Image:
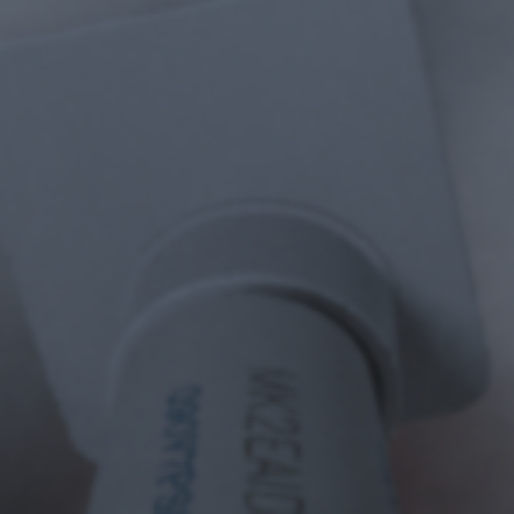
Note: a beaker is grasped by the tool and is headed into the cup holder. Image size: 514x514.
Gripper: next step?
Tilt the beaker's back end 3.2 degrees to the left, pivoting on its leading end. Shift the beaker 9 mm away from the viewer. Then slide it straight in.
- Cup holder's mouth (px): [253, 401]
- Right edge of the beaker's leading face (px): [370, 404]
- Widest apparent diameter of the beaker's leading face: 253 px
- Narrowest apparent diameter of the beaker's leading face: 197 px
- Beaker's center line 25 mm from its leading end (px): [243, 492]
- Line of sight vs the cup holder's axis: 34.5 degrees
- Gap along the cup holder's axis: 12 mm
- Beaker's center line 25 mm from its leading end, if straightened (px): [233, 492]
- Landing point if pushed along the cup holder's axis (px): [249, 359]
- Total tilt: 3.3 degrees
